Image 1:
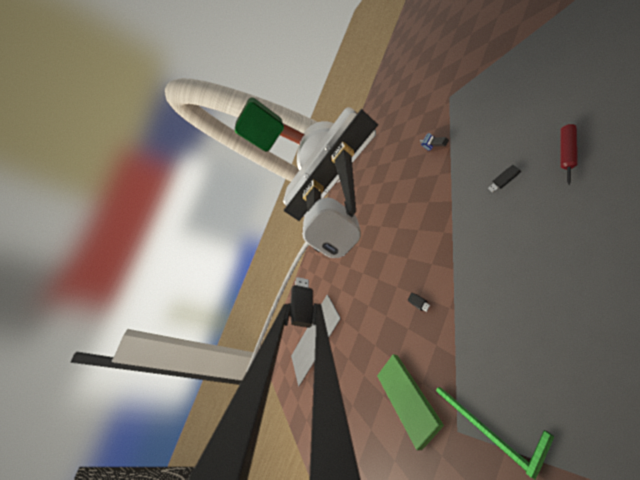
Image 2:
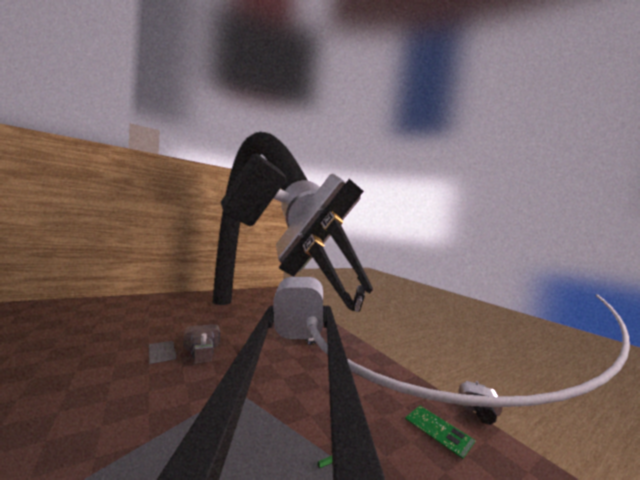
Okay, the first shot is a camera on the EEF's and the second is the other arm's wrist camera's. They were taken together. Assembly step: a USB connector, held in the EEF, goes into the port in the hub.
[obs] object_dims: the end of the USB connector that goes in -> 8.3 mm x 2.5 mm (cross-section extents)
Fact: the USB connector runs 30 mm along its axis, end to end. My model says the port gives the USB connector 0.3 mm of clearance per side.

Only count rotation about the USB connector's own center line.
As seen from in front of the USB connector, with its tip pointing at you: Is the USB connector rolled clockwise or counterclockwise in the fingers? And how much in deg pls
counterclockwise, 24°
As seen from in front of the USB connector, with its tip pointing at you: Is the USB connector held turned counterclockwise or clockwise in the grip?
counterclockwise
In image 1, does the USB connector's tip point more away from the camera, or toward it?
away
